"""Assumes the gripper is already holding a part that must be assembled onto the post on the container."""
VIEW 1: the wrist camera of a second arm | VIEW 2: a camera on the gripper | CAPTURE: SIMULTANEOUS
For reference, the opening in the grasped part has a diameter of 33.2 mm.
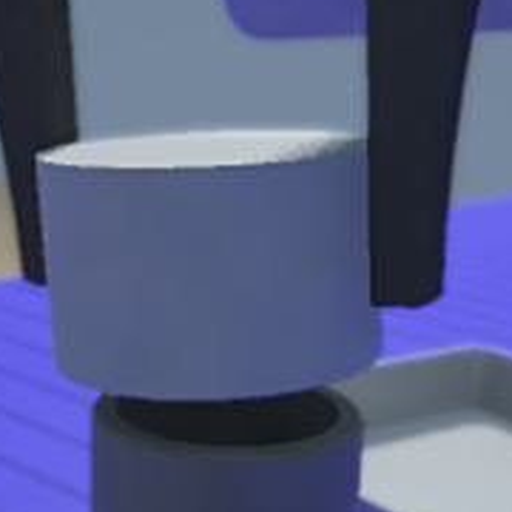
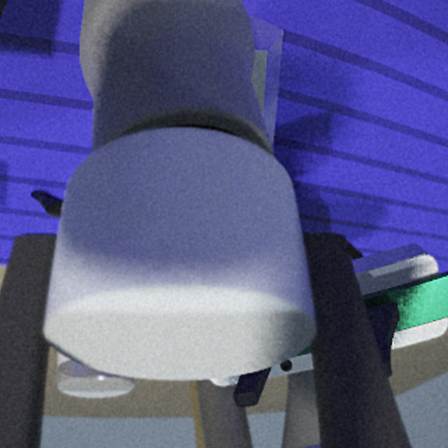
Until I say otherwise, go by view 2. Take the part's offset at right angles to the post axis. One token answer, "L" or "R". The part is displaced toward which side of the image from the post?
L

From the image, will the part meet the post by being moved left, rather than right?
No

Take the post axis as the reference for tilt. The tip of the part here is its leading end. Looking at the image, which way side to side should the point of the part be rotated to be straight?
Left

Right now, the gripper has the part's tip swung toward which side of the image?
Right

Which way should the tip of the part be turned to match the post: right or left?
Left
